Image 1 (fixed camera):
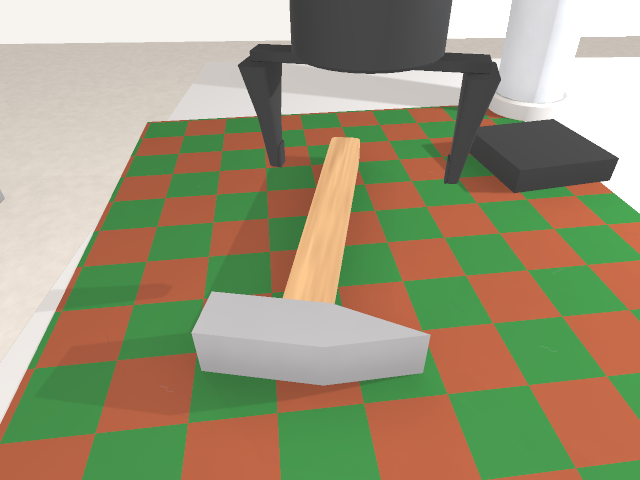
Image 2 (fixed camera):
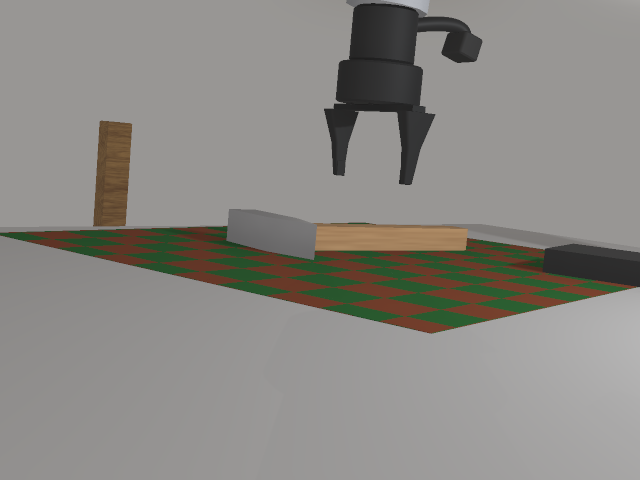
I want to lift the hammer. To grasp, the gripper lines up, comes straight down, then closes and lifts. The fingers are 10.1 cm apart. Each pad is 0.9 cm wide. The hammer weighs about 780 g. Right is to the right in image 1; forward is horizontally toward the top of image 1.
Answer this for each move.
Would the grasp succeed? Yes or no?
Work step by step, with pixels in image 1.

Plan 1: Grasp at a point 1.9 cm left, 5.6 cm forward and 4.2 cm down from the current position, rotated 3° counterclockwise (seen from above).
Open fingertips: (266, 180) and (394, 190)
Their height above the table: 2.8 cm
Way in: clear.
Between the pads: nothing. They close 0.5 cm short of it.
Answer: No
